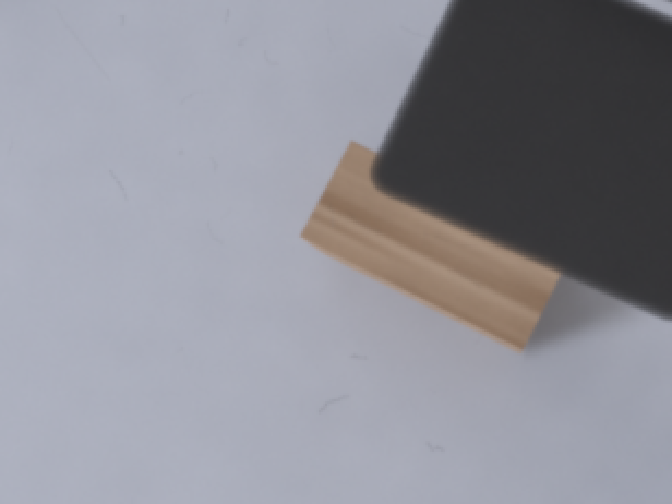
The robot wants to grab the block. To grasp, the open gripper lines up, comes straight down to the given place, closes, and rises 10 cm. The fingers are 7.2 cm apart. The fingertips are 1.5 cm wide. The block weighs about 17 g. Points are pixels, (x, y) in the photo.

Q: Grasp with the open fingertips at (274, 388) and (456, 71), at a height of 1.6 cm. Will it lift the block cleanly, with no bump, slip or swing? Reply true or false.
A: true
